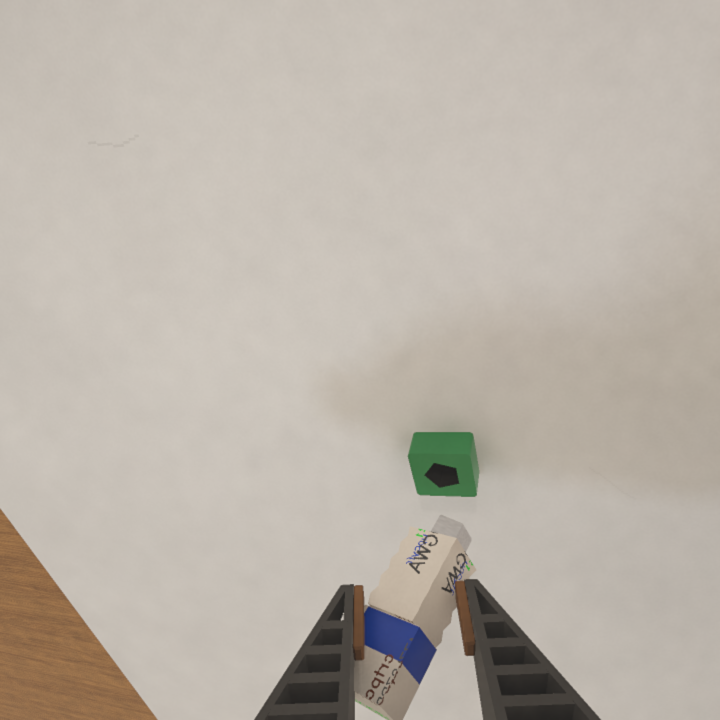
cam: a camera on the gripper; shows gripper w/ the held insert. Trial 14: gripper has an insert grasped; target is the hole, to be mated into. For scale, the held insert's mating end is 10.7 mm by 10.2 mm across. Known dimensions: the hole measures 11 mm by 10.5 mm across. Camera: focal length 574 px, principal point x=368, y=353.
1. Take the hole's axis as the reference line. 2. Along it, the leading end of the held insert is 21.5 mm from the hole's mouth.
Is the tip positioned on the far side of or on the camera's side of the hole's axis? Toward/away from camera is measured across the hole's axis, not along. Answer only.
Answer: Camera's side
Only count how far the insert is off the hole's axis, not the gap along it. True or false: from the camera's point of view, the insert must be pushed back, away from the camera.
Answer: True
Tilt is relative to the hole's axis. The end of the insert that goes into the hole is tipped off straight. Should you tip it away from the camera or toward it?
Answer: away
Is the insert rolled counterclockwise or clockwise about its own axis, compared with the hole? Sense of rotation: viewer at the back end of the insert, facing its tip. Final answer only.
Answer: Counterclockwise
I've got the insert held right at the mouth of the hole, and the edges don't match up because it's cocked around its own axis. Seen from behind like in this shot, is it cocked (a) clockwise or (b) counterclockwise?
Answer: b
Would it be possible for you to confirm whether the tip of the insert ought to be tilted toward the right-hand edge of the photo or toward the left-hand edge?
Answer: It ought to be tilted toward the left-hand edge.
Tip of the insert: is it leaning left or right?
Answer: Right.
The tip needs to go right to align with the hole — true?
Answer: No
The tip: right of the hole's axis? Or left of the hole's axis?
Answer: Right
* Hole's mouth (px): x=442, y=475
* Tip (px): x=453, y=527
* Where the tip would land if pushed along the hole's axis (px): x=462, y=469
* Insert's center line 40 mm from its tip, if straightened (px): x=431, y=679
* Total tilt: 22°
